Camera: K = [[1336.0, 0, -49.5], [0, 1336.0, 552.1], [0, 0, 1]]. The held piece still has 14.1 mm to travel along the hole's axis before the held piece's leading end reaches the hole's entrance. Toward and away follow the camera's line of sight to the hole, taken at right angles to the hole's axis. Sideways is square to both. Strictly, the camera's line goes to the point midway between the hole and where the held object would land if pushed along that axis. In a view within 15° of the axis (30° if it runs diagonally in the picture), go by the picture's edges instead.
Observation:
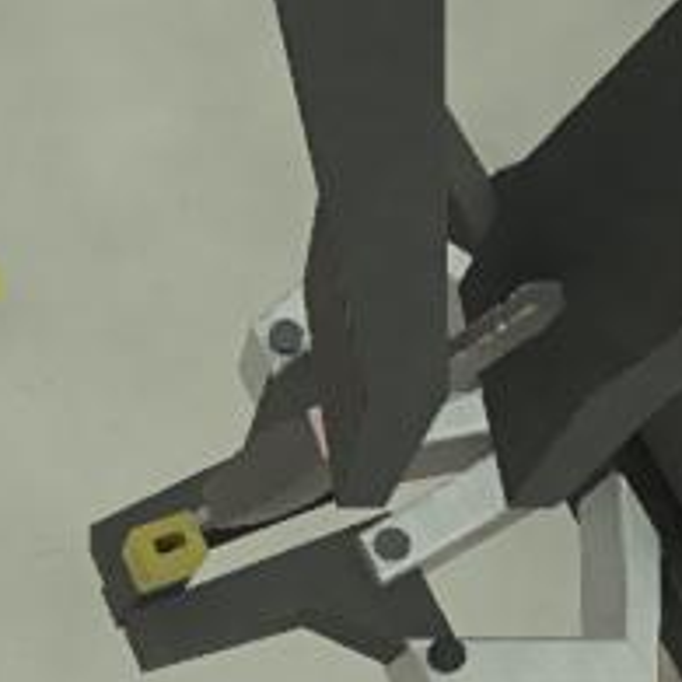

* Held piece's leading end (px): [198, 525]
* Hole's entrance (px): [170, 542]
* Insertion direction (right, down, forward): [-0.05, 0.34, 0.94]
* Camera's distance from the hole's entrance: 16.1 cm
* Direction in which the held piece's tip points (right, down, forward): [-0.41, 0.34, 0.85]
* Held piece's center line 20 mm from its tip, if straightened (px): [246, 449]
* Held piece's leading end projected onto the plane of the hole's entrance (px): [171, 568]
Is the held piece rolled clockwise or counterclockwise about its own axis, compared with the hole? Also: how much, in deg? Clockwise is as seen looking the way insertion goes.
Hard to tell from this view: probably between 24 deg clockwise and 7 deg counterclockwise. I'd look again from closer, or from another side.
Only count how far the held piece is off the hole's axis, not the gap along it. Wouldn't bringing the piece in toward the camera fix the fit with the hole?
No
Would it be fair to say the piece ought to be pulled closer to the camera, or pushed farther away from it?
pushed
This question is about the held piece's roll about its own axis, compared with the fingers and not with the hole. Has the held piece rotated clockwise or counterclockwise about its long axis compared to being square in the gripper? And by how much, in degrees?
Can't tell exactly from this view: somewhere between 9 deg clockwise and 21 deg counterclockwise. I'd look again from closer, or from another side.
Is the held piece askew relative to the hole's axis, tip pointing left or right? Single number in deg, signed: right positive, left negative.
-16
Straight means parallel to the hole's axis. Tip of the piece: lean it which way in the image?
Right
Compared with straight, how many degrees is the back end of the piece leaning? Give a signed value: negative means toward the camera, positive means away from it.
+13°
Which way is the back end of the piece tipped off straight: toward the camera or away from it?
The back end is tipped away from the camera.
